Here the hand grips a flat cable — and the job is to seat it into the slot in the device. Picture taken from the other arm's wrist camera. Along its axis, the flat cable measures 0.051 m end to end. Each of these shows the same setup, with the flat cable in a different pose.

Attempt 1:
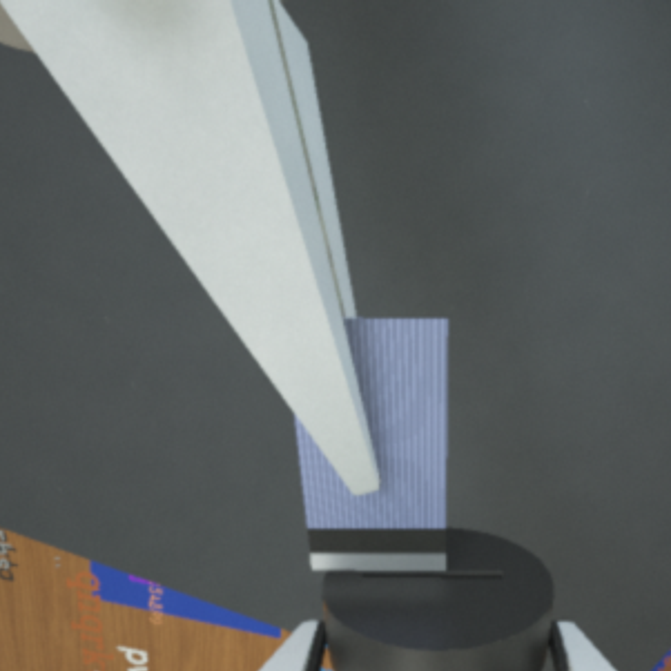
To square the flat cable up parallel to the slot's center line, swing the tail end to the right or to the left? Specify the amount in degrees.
0°

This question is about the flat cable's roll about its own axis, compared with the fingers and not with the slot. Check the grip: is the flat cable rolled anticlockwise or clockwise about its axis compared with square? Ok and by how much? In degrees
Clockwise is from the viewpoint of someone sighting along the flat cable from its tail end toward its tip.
0°

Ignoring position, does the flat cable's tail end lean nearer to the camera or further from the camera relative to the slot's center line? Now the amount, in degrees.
0°

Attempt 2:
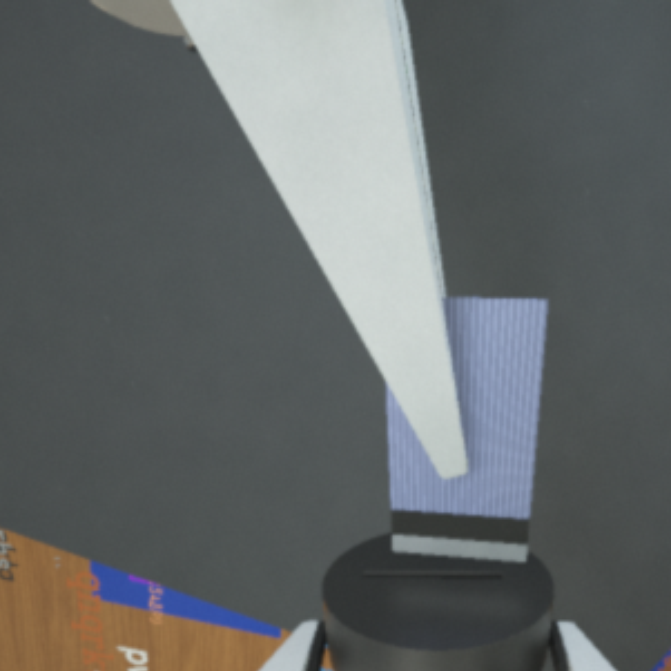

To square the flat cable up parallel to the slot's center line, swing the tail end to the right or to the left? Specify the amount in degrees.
0°

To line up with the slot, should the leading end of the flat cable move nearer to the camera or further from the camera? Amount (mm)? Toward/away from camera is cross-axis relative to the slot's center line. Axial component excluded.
0 mm

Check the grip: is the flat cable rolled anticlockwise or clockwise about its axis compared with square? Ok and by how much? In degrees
clockwise, 7°

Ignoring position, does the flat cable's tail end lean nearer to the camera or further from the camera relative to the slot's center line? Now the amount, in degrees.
0°

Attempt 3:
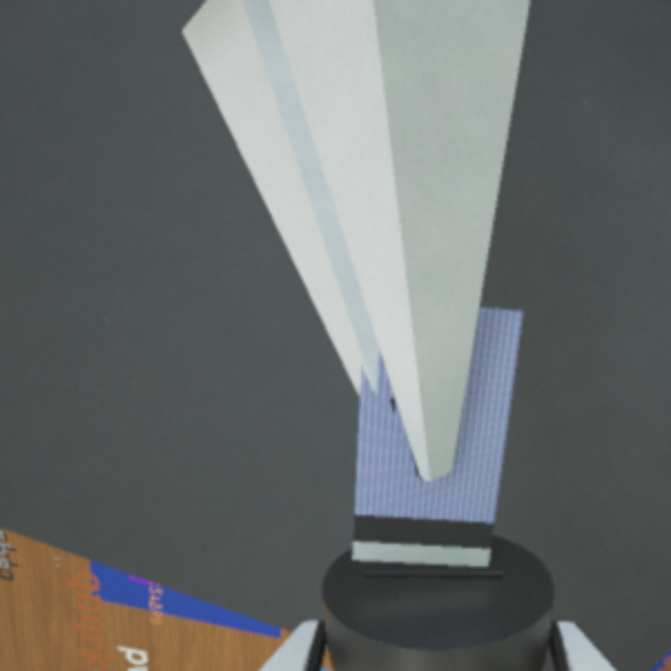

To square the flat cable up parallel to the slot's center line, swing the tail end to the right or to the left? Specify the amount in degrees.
left, 5°

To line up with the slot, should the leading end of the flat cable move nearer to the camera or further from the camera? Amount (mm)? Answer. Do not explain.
further, 2 mm

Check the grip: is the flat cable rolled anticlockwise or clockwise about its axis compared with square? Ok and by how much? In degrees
clockwise, 30°

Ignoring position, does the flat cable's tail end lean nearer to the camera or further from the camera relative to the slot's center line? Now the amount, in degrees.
further, 6°

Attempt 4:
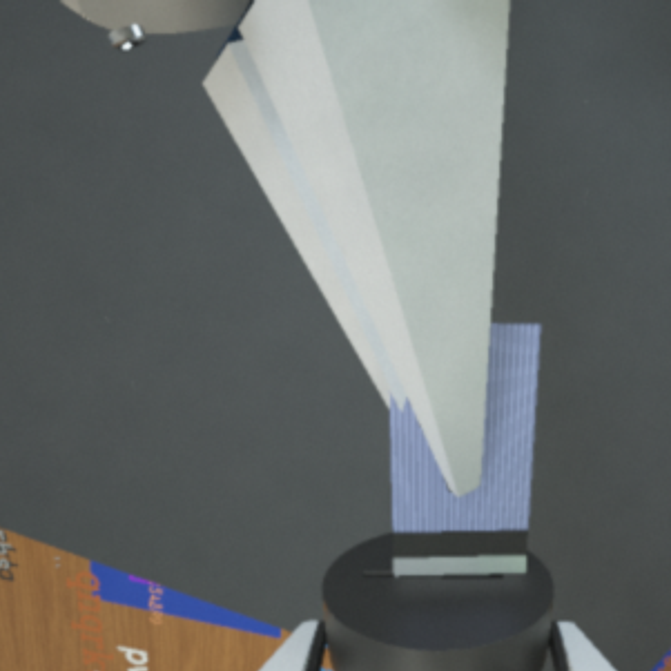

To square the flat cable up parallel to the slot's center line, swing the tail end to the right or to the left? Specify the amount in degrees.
0°

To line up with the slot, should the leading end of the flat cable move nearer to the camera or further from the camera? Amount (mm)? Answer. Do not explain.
0 mm

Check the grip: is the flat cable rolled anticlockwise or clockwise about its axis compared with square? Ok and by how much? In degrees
clockwise, 23°

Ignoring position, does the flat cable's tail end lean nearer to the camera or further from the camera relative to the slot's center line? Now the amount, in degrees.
further, 7°

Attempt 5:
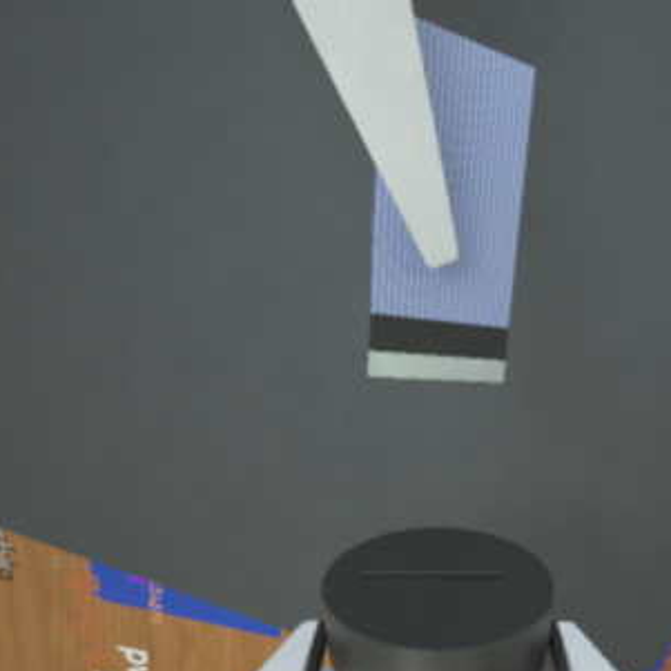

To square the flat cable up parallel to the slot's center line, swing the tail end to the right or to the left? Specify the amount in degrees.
left, 4°

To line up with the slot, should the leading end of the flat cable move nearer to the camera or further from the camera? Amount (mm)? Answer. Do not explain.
further, 2 mm

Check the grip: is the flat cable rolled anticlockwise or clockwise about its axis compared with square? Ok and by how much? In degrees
anticlockwise, 31°

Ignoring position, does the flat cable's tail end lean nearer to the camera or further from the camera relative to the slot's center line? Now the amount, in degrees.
further, 9°

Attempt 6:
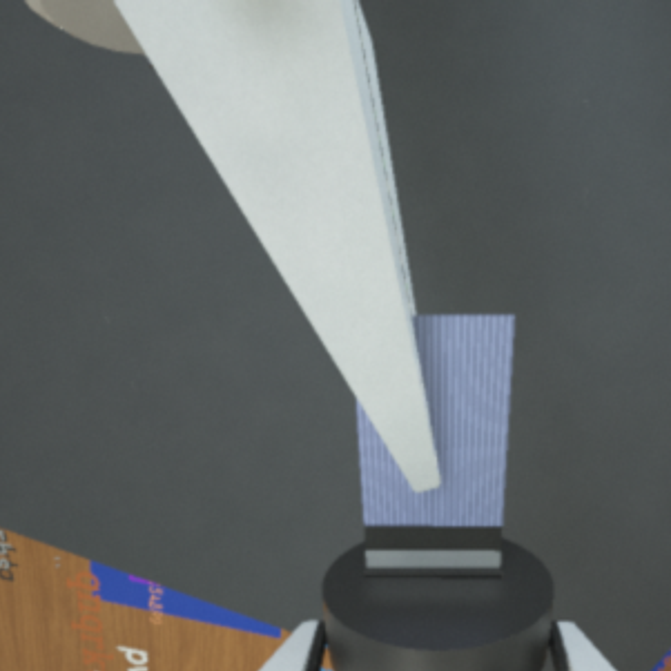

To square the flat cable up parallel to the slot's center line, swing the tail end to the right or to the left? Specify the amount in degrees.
0°

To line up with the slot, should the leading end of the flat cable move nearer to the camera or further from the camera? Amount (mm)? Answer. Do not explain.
0 mm

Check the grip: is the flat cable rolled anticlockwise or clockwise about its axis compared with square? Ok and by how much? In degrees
0°

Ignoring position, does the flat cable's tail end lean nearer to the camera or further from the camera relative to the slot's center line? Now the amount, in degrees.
0°
